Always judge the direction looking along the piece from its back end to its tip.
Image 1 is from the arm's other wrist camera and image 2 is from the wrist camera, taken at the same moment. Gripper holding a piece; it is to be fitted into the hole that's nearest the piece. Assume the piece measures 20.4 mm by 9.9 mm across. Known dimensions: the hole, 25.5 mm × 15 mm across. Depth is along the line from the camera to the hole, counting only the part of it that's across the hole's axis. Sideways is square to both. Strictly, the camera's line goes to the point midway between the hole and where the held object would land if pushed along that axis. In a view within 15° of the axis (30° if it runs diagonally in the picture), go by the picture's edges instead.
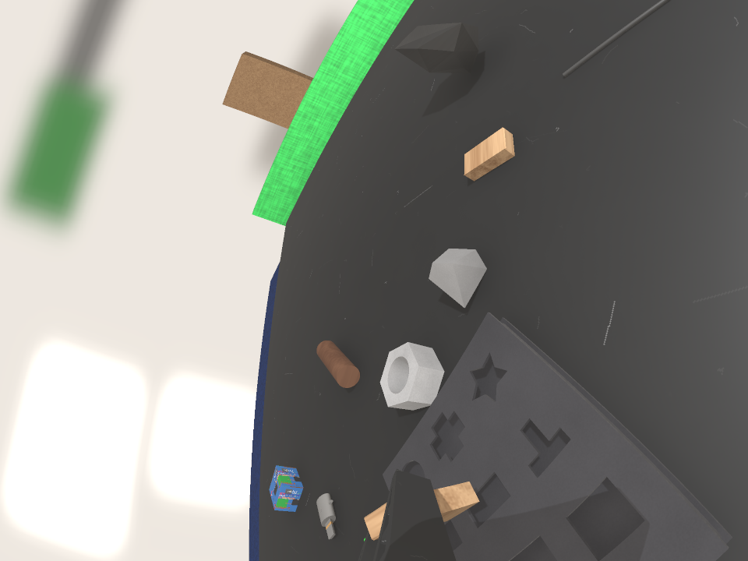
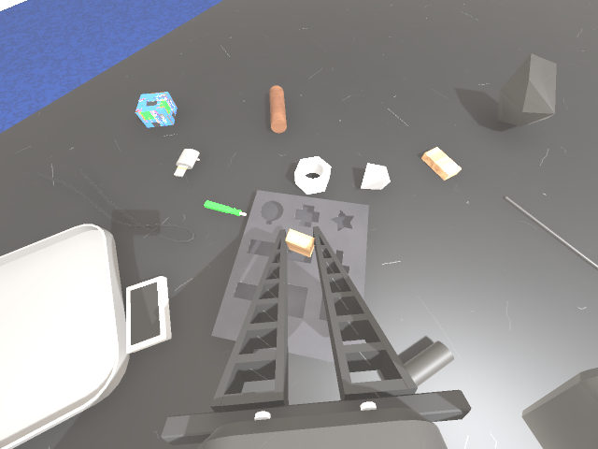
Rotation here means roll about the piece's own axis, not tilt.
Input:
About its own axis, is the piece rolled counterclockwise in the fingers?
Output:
no
